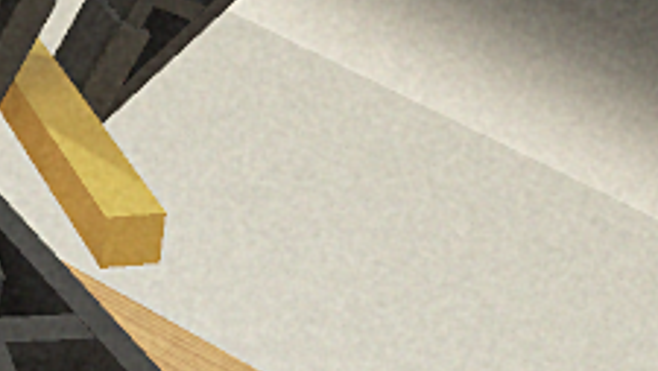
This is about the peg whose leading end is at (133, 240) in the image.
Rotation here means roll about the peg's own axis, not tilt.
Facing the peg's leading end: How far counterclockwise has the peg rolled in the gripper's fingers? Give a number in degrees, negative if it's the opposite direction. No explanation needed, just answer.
25

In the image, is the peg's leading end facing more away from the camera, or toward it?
Toward

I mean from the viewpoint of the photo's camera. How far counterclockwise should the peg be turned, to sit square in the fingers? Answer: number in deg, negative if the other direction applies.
-25

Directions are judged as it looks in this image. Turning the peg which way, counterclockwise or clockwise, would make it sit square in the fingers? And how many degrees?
25 degrees clockwise
